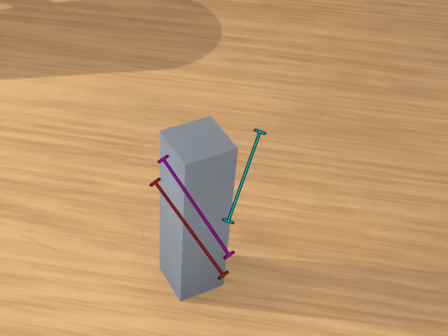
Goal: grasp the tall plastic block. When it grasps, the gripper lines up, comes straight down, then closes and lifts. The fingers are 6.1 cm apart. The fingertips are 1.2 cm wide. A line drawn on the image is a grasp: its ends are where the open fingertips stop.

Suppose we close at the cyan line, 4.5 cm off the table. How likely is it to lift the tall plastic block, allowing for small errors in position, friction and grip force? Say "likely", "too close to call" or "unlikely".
unlikely
